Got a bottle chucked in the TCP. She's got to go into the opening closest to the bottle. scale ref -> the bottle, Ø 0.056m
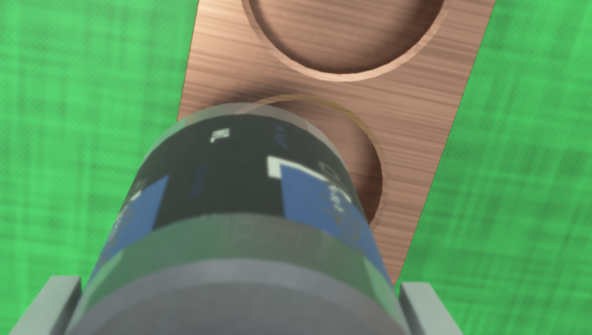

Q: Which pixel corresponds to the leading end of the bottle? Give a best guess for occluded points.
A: (243, 203)
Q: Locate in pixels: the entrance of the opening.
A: (291, 189)
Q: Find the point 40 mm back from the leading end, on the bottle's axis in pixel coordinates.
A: (241, 305)
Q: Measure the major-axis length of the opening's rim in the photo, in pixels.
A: 183 px
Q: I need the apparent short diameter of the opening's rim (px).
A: 167 px
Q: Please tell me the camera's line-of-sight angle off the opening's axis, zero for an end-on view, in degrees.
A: 25 deg
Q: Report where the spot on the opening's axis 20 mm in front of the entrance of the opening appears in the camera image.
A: (297, 218)
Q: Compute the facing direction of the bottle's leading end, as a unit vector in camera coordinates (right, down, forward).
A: [-0.01, -0.37, 0.93]
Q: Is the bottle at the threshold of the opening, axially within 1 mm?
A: No
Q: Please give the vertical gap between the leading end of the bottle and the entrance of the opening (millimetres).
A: 32.0 mm
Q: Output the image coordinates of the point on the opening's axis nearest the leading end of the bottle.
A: (300, 239)
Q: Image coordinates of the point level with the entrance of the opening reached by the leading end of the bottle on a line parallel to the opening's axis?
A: (244, 158)
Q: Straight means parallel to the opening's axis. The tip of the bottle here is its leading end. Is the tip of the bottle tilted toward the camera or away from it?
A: toward
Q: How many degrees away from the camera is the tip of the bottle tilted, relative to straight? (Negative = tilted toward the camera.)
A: -3°
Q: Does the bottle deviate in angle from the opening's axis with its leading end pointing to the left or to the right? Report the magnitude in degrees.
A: 0 deg
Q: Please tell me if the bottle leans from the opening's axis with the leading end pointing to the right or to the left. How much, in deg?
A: 0 deg
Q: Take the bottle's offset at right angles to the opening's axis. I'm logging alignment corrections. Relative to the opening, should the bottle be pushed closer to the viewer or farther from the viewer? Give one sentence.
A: It should be pushed farther from the viewer.
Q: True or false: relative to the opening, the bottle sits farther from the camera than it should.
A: False
